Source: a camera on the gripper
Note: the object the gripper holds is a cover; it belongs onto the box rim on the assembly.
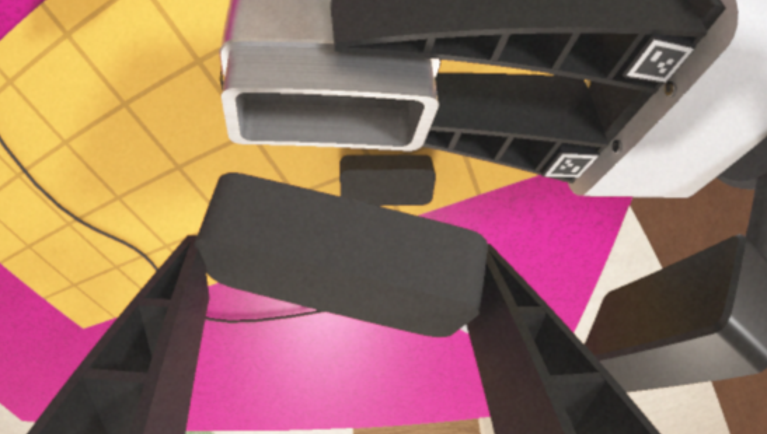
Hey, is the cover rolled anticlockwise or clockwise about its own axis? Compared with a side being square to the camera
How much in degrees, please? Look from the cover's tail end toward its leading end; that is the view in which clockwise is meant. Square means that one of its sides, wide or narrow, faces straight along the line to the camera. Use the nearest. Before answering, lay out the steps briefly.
Across its leading end, its midline runs from (223, 199) to (473, 261)
Square to the camera, that would run from (223, 199) to (473, 261)
So it's rolled about 0°
Final answer: 0°
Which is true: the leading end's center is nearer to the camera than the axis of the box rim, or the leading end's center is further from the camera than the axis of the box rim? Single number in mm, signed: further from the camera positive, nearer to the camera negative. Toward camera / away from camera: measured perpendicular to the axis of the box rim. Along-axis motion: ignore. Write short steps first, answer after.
Leading end at (348, 230), box rim at (328, 120)
Gap along the axis ≈ 33.1 mm
Pushed straight on, it lands at (346, 110)
Its miss has a component of 10.4 px nearer to the camera
Scale that way ≈ 2.3 px/mm
Offset = 10.4 / 2.3 = 4.5 mm
Final answer: -4.5
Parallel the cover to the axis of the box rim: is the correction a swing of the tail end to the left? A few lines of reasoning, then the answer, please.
Leading end at (348, 230)
10 mm back along its center line: (338, 270)
If it were straight, that would be at (348, 272)
The difference has a component of 10.5 px to the left
At about 4.66 px/mm, that's 10.5 / 4.66 = 2.3 mm
Its tail end leans asin(2.3 / 10) = 13° that way, so its leading end points to the right
Final answer: no
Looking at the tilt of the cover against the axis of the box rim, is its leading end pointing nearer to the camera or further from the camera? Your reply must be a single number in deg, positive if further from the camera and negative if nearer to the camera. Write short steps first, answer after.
If it were straight, the cover would be seen about 66° from end-on
It's seen about 65° from end-on
Its tail end leans 66 - 65 = 1° nearer to the camera, so its leading end points further from the camera
Final answer: 1
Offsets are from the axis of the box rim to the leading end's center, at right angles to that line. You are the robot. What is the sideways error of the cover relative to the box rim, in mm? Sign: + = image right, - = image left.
+4.7 mm
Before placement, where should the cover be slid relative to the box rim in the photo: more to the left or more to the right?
It should be slid more to the left.
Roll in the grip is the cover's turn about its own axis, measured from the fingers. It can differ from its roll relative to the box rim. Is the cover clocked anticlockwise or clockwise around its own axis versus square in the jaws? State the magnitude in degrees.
0°
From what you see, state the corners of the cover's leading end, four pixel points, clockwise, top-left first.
(215, 166), (496, 235), (454, 282), (230, 226)
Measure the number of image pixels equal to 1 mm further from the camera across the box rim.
2.2
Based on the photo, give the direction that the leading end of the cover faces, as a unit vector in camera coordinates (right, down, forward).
[0.23, -0.90, 0.38]
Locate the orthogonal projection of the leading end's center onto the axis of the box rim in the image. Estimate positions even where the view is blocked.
(327, 237)
